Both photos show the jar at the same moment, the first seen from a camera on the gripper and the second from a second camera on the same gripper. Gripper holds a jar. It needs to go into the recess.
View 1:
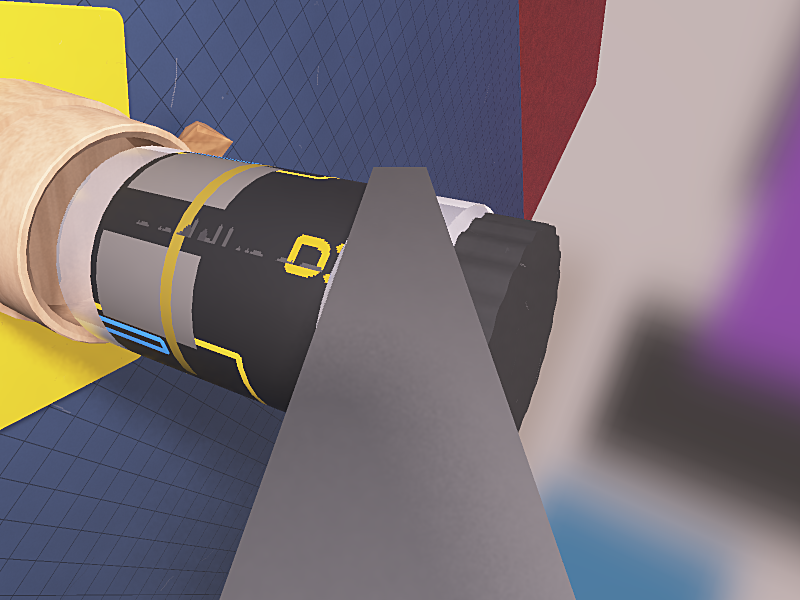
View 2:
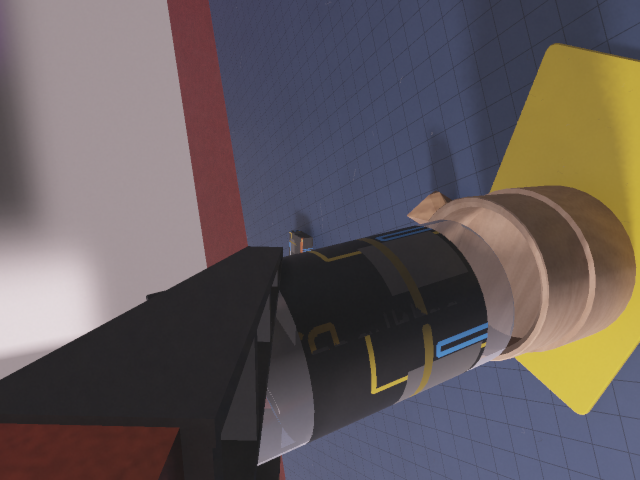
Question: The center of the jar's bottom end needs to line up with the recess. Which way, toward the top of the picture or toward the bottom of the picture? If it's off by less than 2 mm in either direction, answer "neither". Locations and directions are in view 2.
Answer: up
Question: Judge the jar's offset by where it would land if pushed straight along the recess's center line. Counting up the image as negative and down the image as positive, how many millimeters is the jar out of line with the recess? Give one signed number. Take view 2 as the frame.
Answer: +2.9 mm
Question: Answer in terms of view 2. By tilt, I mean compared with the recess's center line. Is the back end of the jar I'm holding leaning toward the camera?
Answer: No.
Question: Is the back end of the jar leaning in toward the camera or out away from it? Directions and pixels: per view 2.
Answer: away
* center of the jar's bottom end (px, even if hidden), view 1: [148, 247]
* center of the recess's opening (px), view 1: [131, 238]
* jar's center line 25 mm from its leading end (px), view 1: [217, 267]
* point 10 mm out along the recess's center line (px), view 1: [157, 249]
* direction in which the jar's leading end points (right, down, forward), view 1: [-0.88, -0.24, 0.42]
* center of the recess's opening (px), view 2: [471, 278]
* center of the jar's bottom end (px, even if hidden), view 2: [456, 289]
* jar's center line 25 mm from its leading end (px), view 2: [403, 307]
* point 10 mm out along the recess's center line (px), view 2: [452, 282]
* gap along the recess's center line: 9.8 mm
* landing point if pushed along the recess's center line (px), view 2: [475, 285]
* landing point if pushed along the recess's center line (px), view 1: [122, 236]
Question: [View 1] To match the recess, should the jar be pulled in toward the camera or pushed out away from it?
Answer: Pushed out
